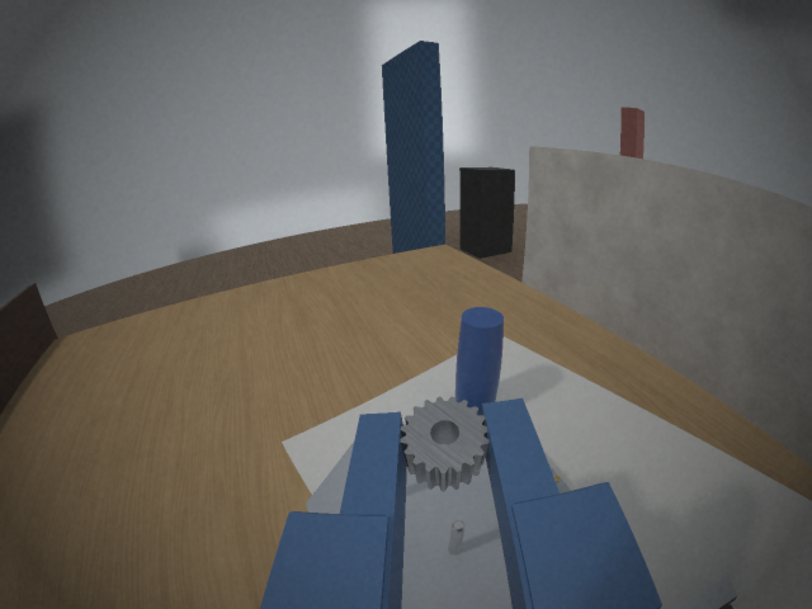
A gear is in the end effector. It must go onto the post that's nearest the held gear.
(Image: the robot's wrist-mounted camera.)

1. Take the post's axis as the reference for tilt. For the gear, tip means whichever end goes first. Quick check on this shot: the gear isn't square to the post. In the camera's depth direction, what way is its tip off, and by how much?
Away from the camera, 12°

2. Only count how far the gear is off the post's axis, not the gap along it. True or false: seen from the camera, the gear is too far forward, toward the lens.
True

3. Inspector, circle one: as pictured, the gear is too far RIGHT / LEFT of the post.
Left

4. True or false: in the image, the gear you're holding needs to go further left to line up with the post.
False
